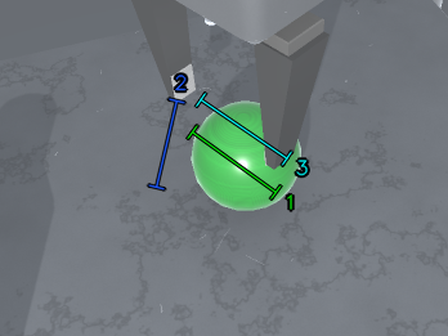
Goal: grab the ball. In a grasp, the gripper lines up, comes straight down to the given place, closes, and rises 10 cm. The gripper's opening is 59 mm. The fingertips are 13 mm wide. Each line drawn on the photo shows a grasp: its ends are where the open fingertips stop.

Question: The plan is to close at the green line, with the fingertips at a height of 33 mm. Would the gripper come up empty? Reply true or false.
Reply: false
